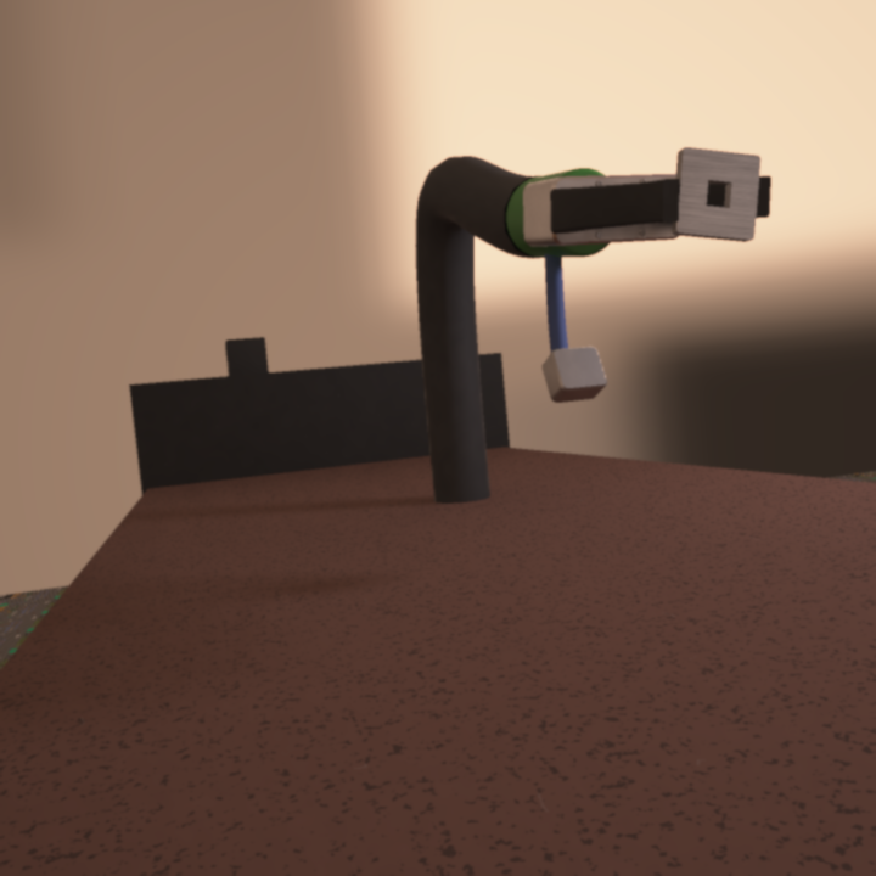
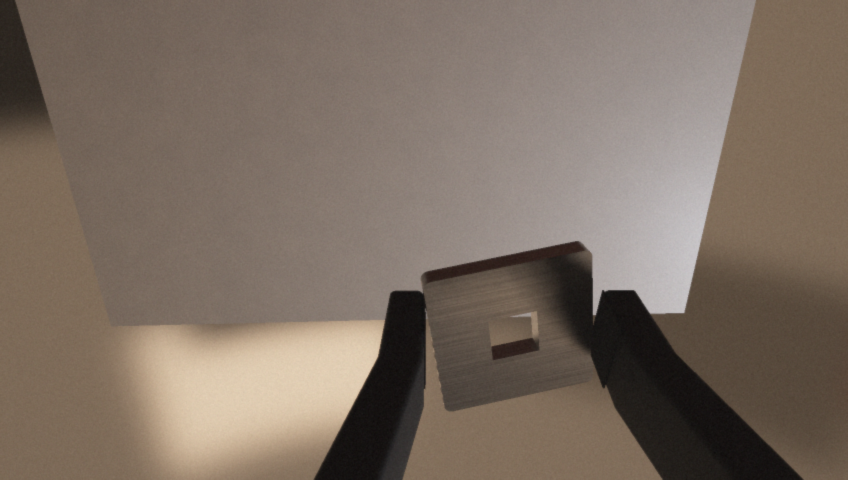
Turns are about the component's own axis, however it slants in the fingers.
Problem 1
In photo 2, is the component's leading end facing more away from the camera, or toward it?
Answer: Away
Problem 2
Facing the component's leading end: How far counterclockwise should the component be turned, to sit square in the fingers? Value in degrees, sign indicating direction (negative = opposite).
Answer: +9
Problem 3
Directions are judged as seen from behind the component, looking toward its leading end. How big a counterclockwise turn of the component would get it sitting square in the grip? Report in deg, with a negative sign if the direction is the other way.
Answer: -9
